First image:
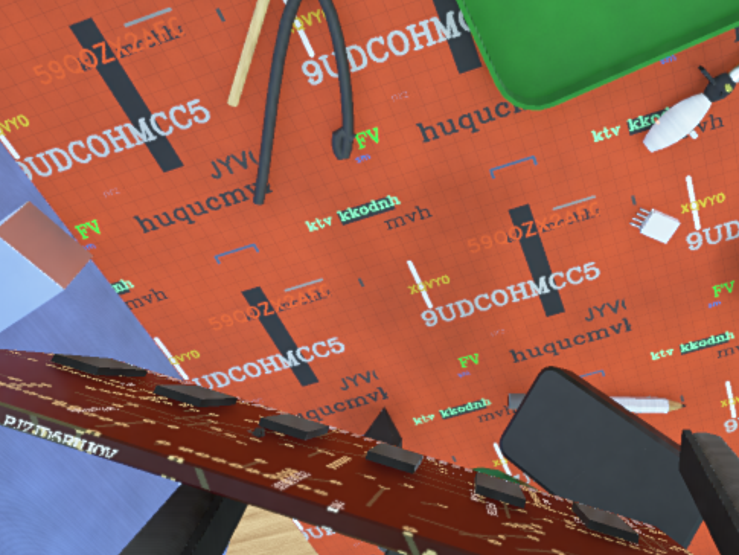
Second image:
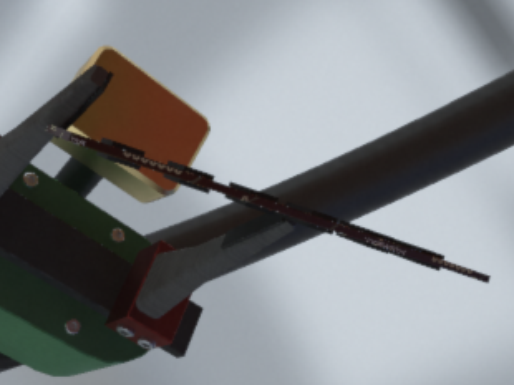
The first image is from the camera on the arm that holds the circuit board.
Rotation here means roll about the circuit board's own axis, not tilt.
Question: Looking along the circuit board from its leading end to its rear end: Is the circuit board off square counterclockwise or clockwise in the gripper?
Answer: counterclockwise
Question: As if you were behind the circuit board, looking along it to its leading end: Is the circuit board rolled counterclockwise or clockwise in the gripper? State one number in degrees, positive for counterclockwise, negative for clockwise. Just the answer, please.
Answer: -15.7
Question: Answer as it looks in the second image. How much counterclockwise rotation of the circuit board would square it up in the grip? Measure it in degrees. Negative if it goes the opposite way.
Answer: -15.7
